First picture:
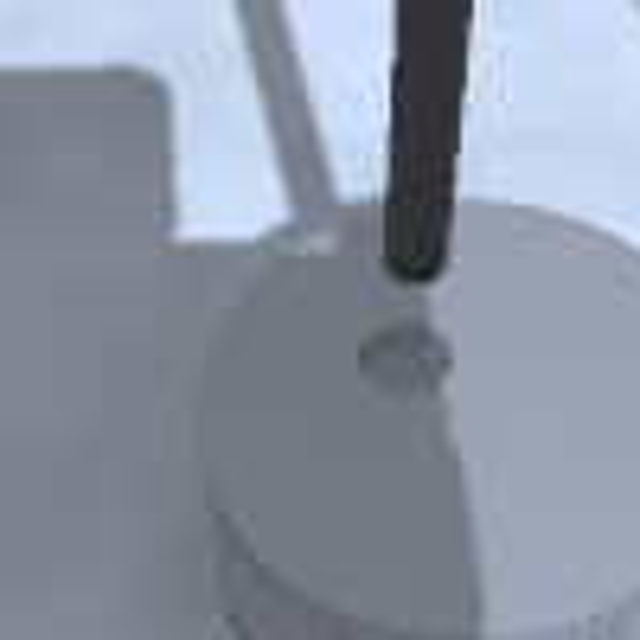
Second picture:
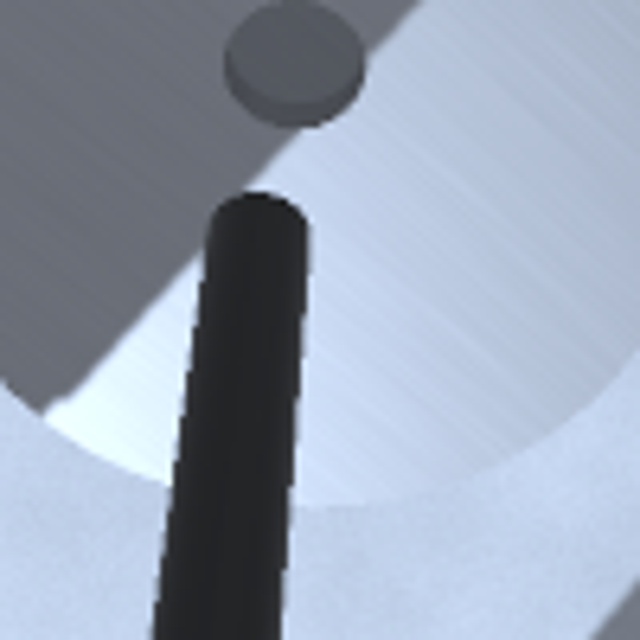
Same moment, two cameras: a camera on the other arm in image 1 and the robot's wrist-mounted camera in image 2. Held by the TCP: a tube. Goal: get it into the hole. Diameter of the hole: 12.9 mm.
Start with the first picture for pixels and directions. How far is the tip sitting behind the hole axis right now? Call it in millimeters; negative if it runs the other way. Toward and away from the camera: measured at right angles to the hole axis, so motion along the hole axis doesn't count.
-5

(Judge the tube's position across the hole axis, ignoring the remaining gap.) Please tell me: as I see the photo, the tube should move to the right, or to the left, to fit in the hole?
To the left

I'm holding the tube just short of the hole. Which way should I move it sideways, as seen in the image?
Left.

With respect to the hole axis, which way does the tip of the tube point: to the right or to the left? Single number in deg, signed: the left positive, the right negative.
3

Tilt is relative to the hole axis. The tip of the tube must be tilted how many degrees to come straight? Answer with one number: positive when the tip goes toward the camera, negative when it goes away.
+5°

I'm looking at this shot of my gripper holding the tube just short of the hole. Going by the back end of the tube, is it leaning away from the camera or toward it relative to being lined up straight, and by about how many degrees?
Toward the camera, 5°
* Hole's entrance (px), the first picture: [405, 358]
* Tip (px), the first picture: [415, 258]
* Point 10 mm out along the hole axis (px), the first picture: [403, 313]
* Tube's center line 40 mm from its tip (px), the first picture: [430, 49]
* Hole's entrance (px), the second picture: [295, 65]
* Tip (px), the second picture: [259, 236]
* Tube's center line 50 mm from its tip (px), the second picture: [217, 622]
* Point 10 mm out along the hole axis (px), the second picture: [292, 105]
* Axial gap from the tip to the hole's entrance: 27 mm
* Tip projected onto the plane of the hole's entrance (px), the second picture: [269, 114]
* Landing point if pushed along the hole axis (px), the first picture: [419, 387]
